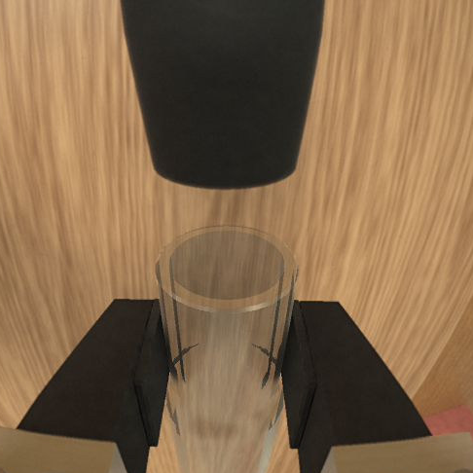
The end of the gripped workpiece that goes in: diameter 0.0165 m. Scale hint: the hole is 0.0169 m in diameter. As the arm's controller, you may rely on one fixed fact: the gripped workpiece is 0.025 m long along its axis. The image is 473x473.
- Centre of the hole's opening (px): (226, 260)
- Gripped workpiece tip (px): (224, 159)
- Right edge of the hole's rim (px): (284, 261)
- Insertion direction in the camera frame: [0.03, 0.76, 0.65]
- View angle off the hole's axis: 54°
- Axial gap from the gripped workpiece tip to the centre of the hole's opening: 19.6 mm
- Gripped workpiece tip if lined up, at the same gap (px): (227, 129)
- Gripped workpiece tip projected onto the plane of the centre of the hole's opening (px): (224, 309)
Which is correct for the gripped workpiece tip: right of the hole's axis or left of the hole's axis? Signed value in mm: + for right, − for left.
-0.3
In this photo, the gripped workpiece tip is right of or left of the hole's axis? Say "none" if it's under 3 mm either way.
none
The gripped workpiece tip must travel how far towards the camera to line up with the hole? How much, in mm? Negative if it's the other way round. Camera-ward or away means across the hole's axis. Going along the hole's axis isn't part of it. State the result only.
-10.2
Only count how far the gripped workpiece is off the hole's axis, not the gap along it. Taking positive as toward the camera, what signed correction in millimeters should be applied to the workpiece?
-10.2 mm
